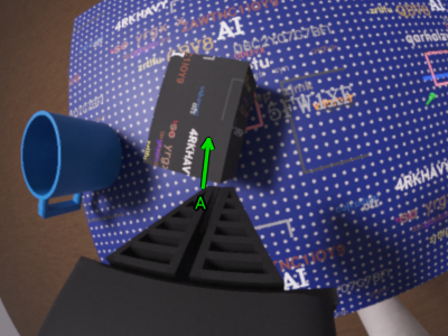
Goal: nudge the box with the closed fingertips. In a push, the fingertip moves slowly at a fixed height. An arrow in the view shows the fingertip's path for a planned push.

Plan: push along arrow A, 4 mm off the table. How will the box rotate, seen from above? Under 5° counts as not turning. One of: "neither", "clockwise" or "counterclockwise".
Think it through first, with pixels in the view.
The push goes from [203, 187] to [208, 139].
In the view, it goes mostly up.
The center of mass is at [204, 118]. Projected to the push's height, it's at [212, 122].
The push's line passes through the center of mass.
Pushing up, through the center of mass, slides it with almost no turn.
Answer: neither
